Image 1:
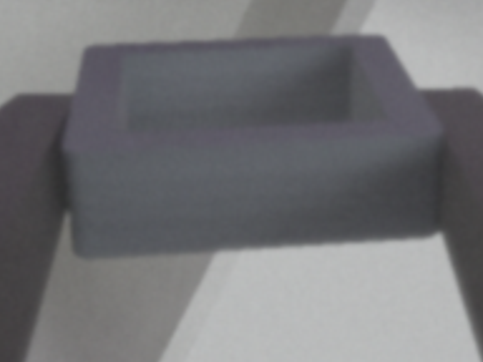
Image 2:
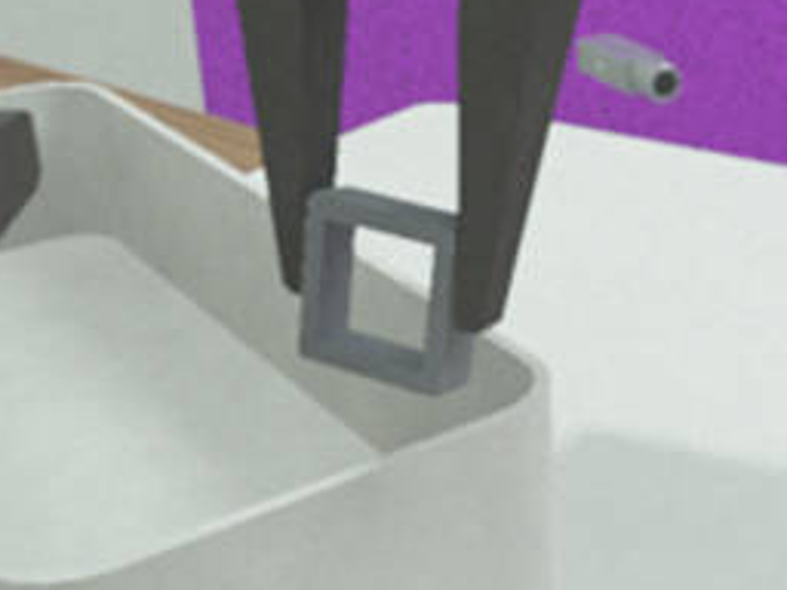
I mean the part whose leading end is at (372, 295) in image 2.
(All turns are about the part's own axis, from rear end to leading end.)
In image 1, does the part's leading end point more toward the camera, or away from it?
away

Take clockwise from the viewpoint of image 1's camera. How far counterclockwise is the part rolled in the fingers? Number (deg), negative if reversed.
3.4

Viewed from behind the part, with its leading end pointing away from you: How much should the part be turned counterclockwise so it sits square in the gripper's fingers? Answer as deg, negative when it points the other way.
-3.4
